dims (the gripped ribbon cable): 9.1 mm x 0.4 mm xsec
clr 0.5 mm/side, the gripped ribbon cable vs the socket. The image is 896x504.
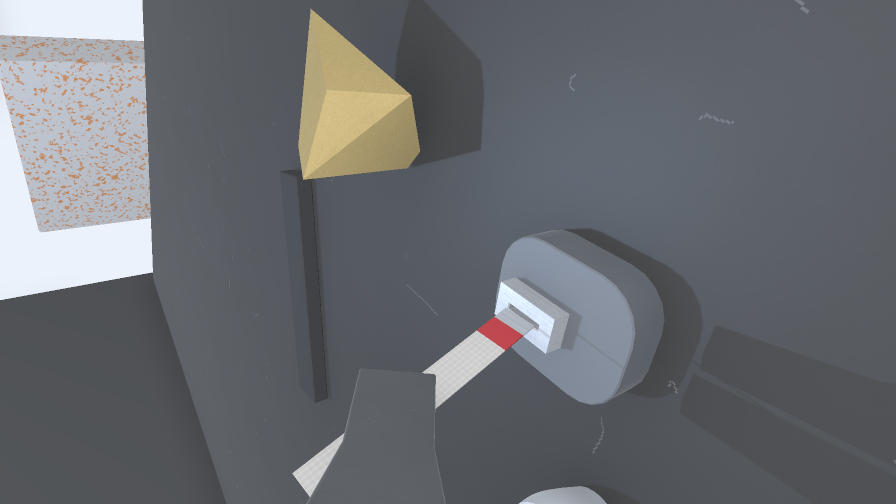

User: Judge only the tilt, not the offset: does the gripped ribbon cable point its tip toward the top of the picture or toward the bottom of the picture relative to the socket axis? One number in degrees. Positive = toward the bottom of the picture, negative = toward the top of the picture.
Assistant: -16.3
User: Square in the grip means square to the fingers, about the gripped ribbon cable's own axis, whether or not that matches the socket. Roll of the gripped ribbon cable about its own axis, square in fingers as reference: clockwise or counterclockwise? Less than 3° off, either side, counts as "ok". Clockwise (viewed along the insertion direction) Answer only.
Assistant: ok
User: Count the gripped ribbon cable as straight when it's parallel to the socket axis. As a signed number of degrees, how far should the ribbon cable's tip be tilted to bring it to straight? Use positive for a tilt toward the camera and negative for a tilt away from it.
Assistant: -8.4°
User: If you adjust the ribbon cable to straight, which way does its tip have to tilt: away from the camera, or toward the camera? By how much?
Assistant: Away from the camera, 8.4 degrees
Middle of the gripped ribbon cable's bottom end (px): (519, 317)
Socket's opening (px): (522, 316)
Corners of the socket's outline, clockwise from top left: (509, 303), (538, 325), (536, 330), (508, 308)
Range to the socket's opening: 13.0 cm
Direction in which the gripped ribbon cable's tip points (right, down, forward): [0.73, -0.48, 0.48]
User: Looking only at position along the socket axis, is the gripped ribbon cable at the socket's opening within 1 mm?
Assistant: Yes
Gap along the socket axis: 0.7 mm
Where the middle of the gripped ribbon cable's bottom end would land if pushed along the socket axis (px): (521, 316)
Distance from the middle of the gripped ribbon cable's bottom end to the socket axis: 0.3 mm
